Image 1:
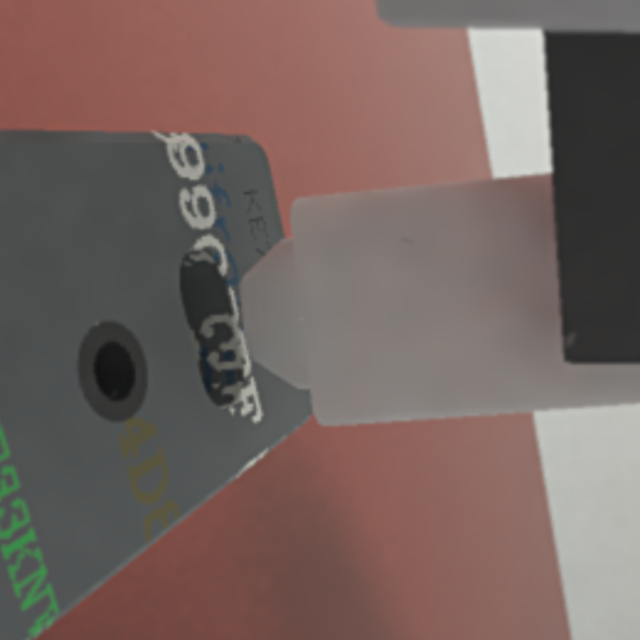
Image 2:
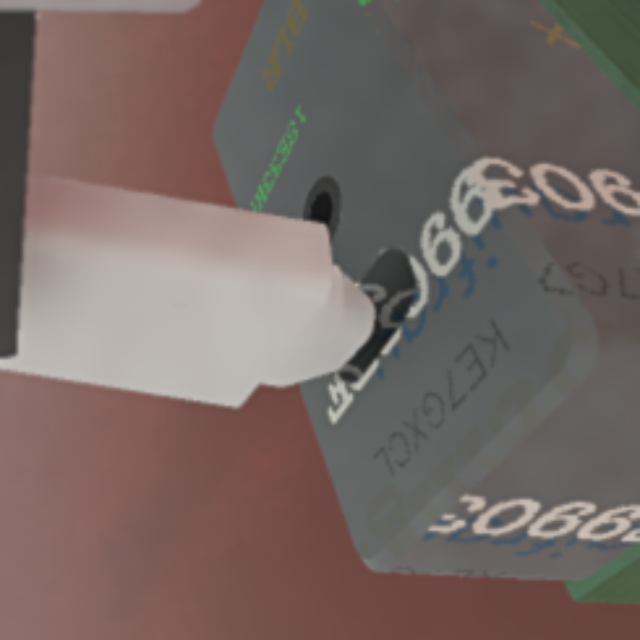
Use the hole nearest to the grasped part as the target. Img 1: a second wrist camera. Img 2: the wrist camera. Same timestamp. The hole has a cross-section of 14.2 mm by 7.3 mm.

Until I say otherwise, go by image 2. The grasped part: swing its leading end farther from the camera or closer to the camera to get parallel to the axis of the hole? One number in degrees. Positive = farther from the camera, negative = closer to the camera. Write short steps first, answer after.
If it were straight, the grasped part would be seen about 60° from end-on
It's seen about 65° from end-on
Its tail end leans 65 - 60 = 5° farther from the camera, so its leading end points closer to the camera
=> 5
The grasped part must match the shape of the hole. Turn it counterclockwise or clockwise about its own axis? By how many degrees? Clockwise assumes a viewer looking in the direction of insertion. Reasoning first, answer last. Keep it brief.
Across its leading end, its midline runs from (346, 315) to (352, 355)
Matched to the hole, that would run from (345, 317) to (354, 353)
So it's rolled about 10° clockwise
=> counterclockwise, 10 degrees
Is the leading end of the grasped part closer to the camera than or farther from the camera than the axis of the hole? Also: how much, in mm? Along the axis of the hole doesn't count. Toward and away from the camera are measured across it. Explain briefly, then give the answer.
Image 2: leading end at (349, 335), hole at (367, 318)
Image 1: leading end at (256, 317), hole at (215, 329)
Let g be the gap along the axis, d the offset away from image 2's camera, and s the offset downward in image 2
s ≈ 1.6 mm
In image 2 it looks 1.2 mm out along the axis: 0.86 g + 0.51 d - 0.01 s = 1.2
In image 1 it looks -0.6 mm across the axis (down is positive): 0.81 d + 0.58 s = -0.6
Solving: g = 2.5 mm, d = -1.9 mm
=> closer, 1.9 mm
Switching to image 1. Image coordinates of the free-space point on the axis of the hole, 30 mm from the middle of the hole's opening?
(553, 293)
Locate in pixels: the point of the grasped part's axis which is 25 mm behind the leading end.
(523, 295)
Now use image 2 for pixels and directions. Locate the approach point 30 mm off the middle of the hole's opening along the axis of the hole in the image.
(31, 290)
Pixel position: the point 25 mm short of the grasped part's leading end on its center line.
(61, 286)
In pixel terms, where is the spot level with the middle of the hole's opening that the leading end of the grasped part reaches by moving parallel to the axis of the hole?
(377, 337)
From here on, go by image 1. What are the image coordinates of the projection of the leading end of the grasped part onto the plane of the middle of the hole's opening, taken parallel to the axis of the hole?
(228, 320)
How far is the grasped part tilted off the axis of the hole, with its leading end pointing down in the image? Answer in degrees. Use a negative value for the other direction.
-1
